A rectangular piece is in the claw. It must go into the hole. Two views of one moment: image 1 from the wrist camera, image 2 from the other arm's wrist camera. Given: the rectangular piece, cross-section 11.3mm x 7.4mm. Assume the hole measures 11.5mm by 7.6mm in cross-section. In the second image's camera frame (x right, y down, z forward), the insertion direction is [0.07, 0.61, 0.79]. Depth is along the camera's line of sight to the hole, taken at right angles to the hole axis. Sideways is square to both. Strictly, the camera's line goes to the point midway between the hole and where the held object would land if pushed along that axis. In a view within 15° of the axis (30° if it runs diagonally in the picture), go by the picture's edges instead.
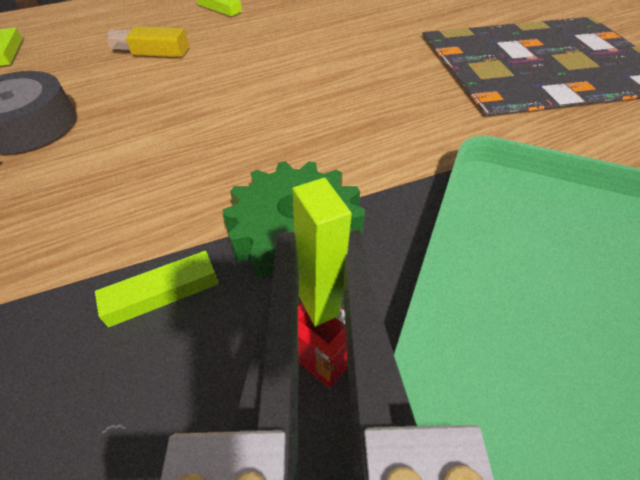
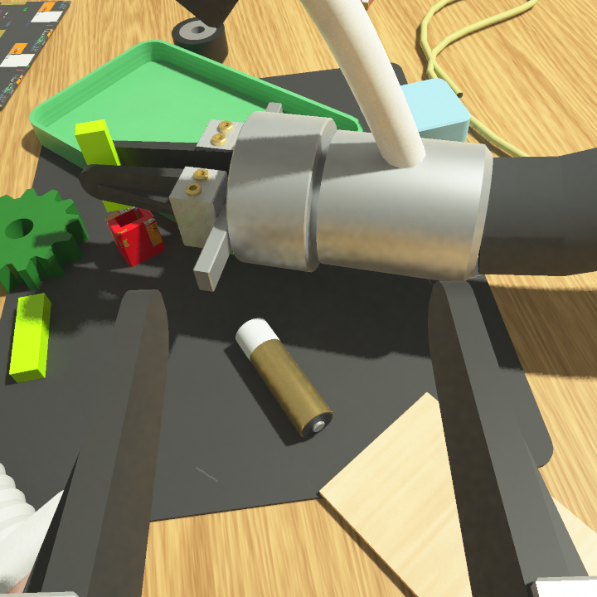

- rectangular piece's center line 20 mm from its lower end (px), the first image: (319, 260)
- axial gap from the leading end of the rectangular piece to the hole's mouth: 8.3 mm
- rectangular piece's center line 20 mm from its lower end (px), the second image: (105, 167)
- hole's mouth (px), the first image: (321, 322)

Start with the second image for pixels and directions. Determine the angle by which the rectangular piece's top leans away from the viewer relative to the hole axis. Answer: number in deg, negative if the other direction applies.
+2

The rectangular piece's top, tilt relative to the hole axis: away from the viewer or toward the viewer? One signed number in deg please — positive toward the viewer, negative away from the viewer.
-2
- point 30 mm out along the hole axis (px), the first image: (321, 260)
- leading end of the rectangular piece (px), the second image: (120, 204)
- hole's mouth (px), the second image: (129, 217)

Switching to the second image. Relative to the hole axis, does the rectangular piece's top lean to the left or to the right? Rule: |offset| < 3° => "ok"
ok
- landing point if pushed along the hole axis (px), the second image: (126, 218)

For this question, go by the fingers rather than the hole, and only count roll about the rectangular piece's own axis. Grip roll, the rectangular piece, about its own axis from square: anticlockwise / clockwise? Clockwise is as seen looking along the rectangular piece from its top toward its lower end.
anticlockwise
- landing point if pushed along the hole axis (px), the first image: (318, 318)
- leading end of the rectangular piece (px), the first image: (318, 304)
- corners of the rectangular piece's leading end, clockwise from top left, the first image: (297, 293), (321, 283), (339, 315), (315, 326)
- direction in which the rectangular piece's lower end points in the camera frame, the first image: [-0.02, 0.64, 0.77]
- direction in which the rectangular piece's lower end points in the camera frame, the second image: [0.07, 0.63, 0.77]
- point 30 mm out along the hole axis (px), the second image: (107, 164)

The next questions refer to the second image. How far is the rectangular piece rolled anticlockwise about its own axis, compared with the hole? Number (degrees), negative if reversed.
-24

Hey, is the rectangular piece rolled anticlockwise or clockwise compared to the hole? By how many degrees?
24° clockwise
